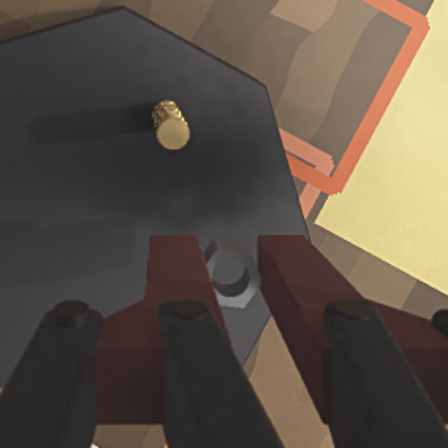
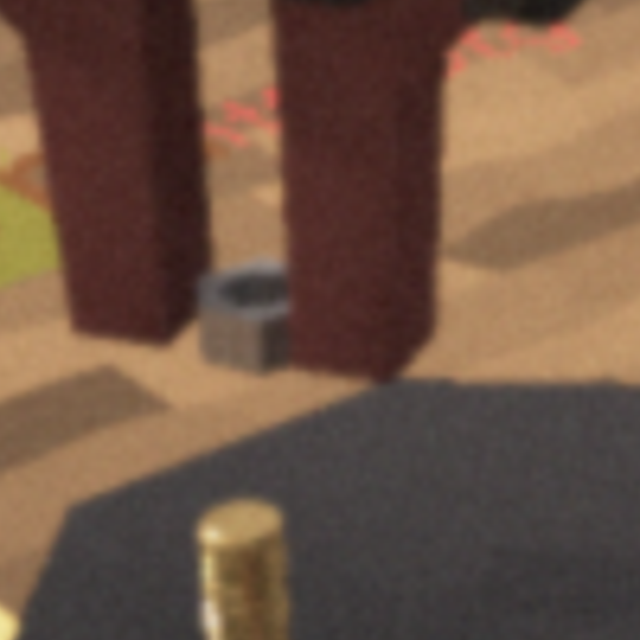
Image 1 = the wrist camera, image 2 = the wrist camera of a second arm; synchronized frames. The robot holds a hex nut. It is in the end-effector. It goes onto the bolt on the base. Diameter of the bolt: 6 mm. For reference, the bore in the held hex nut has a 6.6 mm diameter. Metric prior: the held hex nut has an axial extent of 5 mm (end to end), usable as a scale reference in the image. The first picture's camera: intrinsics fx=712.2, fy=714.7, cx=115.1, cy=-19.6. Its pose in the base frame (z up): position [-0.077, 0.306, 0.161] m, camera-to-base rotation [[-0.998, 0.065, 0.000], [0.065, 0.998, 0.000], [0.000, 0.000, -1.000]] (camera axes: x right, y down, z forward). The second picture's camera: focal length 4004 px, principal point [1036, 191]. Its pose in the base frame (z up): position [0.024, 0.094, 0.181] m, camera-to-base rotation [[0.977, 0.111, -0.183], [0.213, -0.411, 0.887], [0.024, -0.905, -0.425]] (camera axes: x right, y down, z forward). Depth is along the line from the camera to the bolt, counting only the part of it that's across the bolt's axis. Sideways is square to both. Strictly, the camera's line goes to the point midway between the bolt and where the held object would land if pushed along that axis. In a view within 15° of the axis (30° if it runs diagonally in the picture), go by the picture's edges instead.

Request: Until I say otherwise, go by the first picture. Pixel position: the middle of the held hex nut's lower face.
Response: [226, 266]
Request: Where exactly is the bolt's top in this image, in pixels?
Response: [173, 133]
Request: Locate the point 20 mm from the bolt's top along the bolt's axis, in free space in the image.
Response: [184, 162]
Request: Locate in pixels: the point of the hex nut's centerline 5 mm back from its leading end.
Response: [230, 277]
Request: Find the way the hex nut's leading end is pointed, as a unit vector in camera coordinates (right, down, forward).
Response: [0.00, 0.00, 1.00]
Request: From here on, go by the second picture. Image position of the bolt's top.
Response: [241, 520]
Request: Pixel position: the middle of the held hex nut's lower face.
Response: [264, 346]
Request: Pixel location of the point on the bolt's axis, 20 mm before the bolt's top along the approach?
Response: [224, 277]
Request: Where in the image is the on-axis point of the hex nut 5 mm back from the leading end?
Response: [260, 290]
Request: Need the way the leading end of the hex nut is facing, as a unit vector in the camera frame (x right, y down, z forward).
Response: [-0.02, 0.90, 0.43]
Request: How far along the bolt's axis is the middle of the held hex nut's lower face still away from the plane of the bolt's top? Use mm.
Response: 2 mm
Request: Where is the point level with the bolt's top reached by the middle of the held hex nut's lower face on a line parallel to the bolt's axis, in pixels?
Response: [265, 363]
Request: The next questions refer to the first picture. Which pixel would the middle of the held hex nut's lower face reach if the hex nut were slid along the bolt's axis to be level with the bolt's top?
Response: [224, 262]
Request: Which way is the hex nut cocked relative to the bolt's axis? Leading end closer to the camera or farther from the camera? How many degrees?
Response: 0°
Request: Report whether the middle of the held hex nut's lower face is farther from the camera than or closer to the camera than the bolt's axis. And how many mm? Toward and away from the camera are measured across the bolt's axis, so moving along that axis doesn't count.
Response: farther, 25 mm
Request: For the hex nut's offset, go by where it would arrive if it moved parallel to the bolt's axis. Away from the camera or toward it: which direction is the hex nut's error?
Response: Away from the camera.
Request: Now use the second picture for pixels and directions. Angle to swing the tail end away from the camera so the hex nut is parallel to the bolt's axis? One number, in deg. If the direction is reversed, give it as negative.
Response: 0
